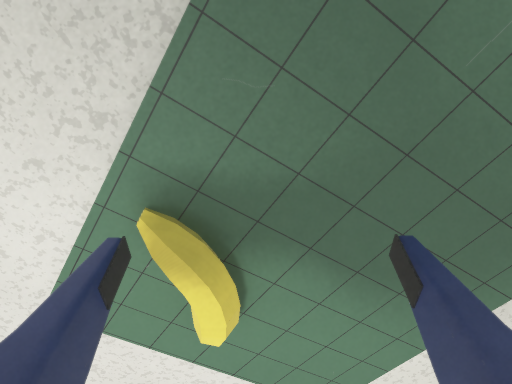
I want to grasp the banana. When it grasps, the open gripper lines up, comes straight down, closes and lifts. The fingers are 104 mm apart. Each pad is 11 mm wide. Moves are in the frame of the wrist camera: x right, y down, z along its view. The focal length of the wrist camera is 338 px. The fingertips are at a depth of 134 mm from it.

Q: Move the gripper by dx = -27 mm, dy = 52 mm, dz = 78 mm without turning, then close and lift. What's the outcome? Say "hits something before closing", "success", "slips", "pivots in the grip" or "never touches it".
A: success

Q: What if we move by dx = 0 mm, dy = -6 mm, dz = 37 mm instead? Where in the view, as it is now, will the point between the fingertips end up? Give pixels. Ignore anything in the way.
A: (258, 221)

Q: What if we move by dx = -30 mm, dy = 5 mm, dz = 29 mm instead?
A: (196, 245)

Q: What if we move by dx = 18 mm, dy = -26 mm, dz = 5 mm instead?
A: (302, 181)

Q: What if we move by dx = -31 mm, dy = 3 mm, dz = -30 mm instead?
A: (158, 271)

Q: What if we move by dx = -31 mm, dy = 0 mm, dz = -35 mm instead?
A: (155, 264)

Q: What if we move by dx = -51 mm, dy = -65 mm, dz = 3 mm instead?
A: (133, 82)
